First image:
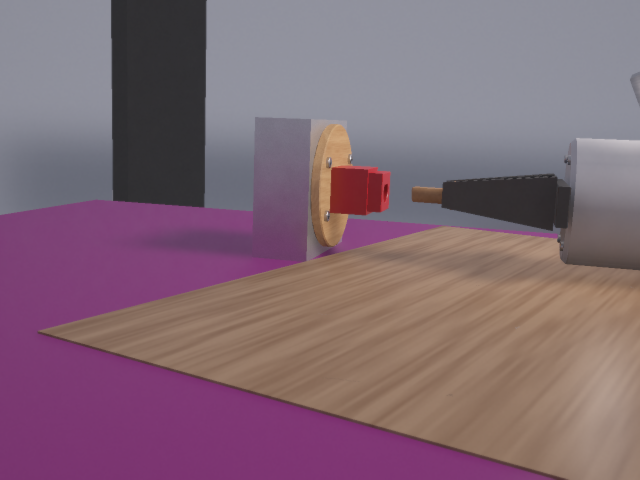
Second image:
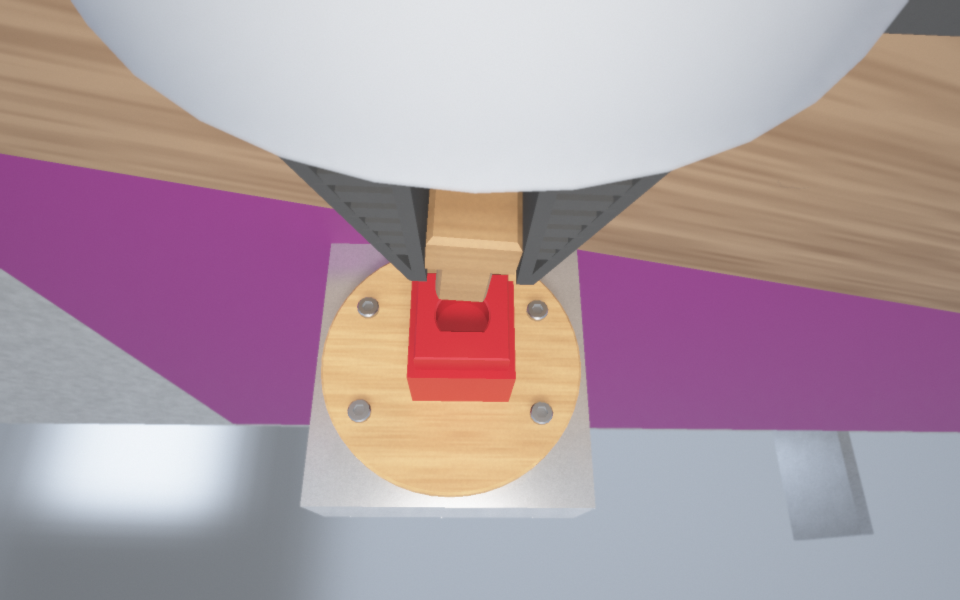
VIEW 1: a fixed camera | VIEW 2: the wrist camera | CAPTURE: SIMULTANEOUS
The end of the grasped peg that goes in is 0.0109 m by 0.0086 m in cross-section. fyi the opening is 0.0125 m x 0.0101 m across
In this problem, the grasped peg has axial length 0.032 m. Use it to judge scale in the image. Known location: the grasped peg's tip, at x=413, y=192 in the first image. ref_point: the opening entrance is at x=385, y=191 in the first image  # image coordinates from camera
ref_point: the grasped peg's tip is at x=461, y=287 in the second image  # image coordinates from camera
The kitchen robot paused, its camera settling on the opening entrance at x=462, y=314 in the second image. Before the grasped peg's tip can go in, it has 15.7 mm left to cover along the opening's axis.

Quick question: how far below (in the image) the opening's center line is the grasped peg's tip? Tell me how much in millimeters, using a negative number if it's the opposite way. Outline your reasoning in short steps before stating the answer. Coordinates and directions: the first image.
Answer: Tip at x=413, y=192, opening at x=385, y=191
Gap along the axis ≈ 15.7 mm
Pushed straight in, it lands at x=386, y=190
Its miss has a component of 1.0 px toward the top of the picture
Scale that way ≈ 1.75 px/mm
Offset = 1.0 / 1.75 = 0.6 mm
Answer: -0.6
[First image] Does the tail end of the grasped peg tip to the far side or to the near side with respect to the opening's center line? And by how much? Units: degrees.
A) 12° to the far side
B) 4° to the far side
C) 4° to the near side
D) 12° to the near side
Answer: C
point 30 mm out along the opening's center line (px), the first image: x=438, y=194
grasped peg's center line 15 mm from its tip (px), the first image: x=439, y=194
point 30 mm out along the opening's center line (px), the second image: x=464, y=252
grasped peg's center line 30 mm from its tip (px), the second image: x=475, y=209
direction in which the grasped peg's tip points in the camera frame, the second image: [-0.10, 0.41, 0.91]
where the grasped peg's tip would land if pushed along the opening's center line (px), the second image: x=460, y=316
